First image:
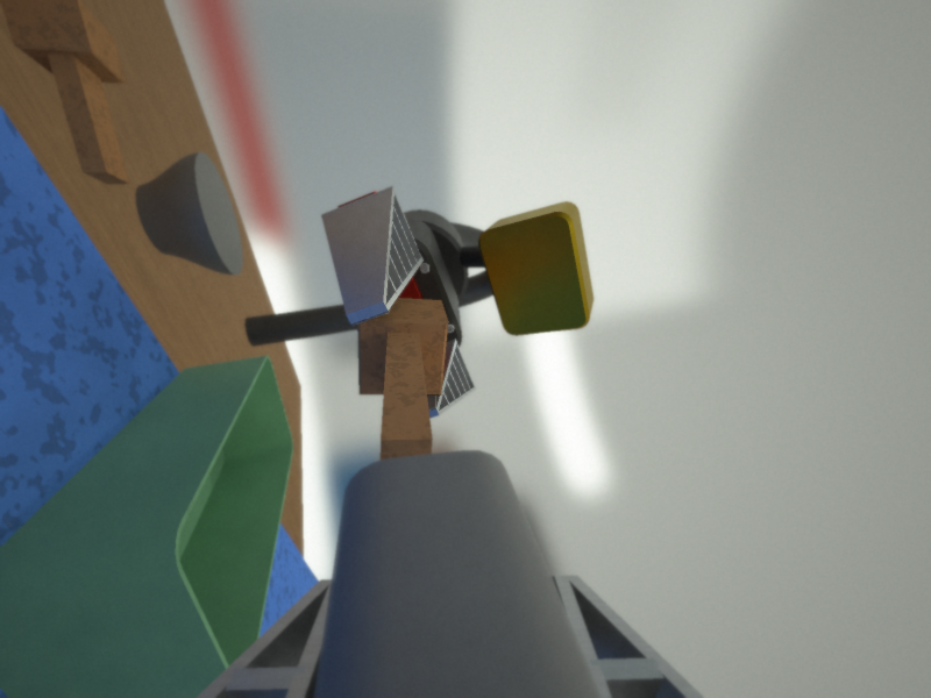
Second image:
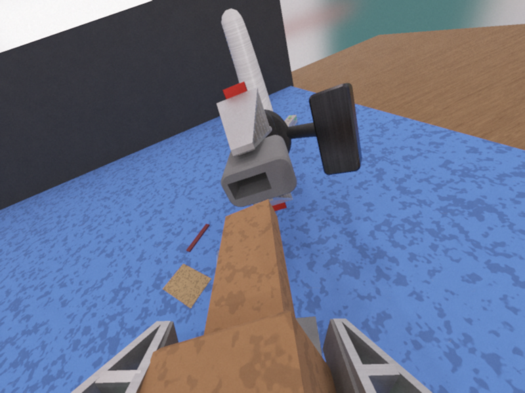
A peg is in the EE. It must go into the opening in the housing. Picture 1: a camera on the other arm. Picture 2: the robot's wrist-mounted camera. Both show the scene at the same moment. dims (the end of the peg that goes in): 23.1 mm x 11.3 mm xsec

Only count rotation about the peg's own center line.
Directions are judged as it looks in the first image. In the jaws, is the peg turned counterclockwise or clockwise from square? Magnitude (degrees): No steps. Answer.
Clockwise, 26°

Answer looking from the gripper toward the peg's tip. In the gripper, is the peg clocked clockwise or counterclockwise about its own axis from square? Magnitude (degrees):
Counterclockwise, 26°

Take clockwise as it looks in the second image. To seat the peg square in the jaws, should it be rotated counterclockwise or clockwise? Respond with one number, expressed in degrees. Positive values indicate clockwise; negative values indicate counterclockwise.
26

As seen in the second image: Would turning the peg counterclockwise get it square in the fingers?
No
